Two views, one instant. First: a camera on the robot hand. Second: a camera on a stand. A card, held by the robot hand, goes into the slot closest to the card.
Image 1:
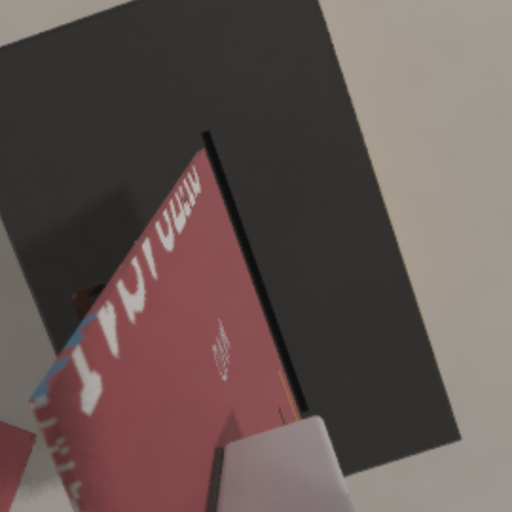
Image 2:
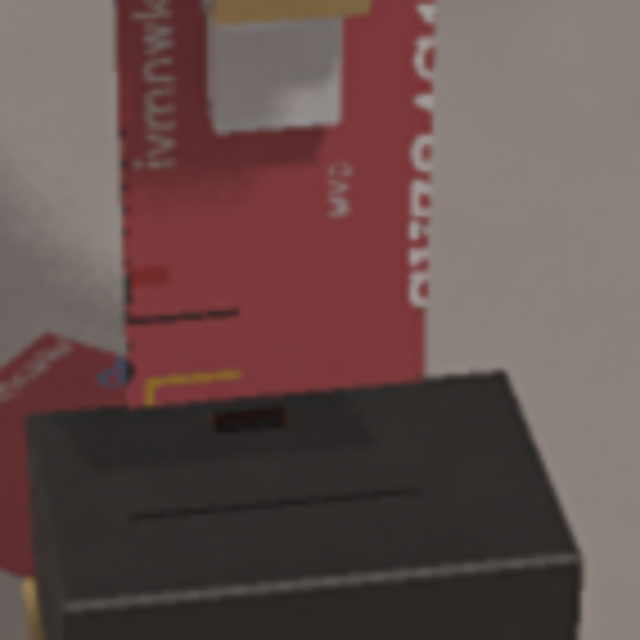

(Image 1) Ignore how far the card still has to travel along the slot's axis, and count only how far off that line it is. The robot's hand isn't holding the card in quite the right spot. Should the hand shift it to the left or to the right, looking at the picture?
It should shift it to the left.
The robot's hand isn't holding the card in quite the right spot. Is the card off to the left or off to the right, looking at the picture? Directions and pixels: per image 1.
It's off to the right.
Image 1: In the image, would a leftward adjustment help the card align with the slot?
Yes
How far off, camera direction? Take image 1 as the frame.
0.8 mm too close to the camera.
